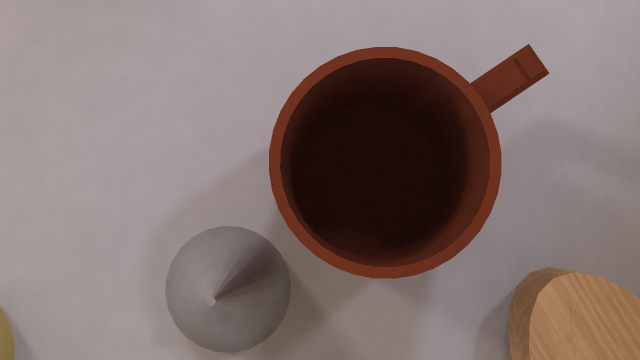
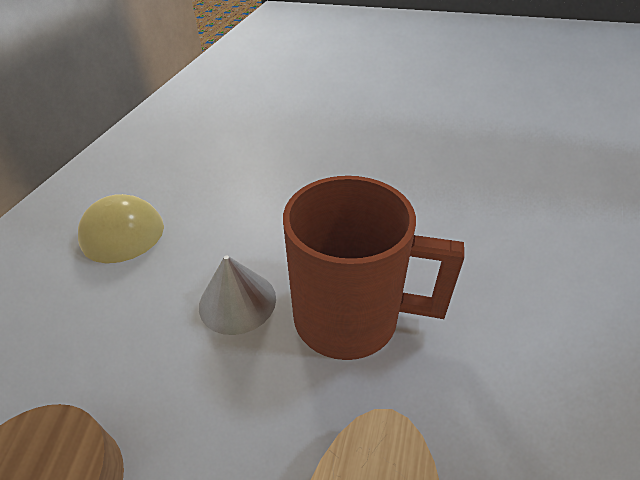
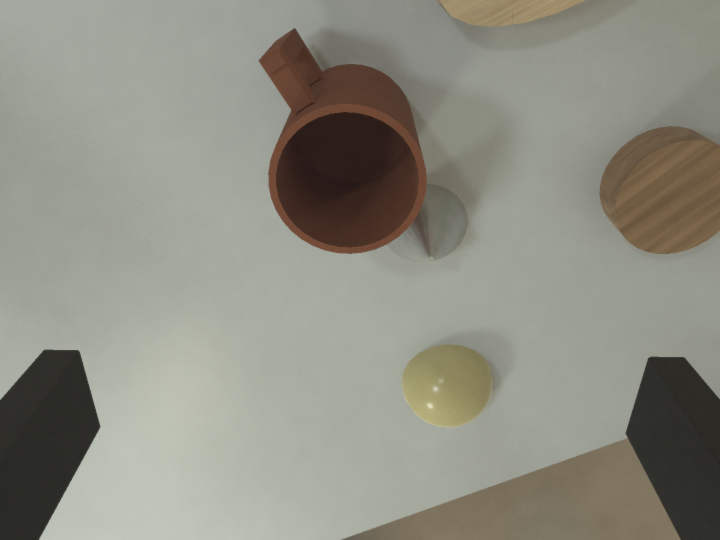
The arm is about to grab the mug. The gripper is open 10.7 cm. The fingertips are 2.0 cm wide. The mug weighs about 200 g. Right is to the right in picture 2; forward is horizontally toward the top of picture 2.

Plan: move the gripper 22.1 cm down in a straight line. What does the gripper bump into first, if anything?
Nothing
